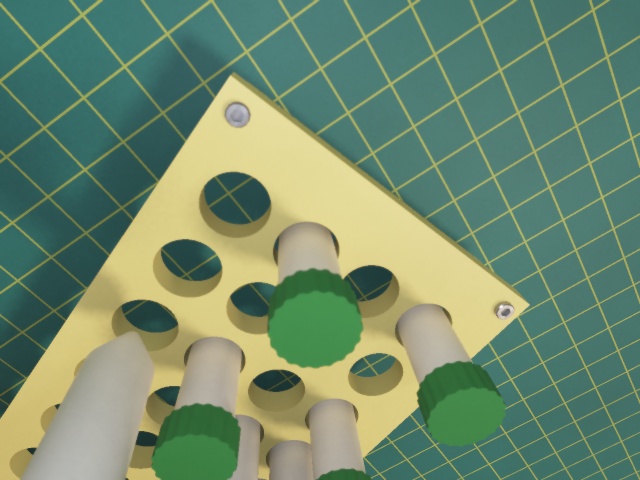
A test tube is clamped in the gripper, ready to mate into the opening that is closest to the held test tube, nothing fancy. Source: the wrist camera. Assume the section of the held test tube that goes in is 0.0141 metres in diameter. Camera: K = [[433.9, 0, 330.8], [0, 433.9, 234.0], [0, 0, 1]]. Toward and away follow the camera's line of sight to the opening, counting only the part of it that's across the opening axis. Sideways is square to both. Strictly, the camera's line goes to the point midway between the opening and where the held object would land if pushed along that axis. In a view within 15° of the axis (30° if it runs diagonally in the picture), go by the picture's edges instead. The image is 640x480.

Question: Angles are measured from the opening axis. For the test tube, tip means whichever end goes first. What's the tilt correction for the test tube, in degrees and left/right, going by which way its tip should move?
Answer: 2° right

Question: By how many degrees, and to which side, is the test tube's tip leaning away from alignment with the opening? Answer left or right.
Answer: 2 degrees, left

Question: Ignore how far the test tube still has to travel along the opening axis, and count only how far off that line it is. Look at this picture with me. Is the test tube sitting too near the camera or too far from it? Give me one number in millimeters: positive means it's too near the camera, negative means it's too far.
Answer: +3 mm

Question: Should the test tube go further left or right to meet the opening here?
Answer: right

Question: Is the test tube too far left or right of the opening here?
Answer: left

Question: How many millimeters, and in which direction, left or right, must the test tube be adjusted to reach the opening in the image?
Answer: 2 mm, right

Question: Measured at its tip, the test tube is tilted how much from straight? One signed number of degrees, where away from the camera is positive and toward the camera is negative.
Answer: +7°

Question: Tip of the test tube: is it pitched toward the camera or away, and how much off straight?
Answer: Away, 7°
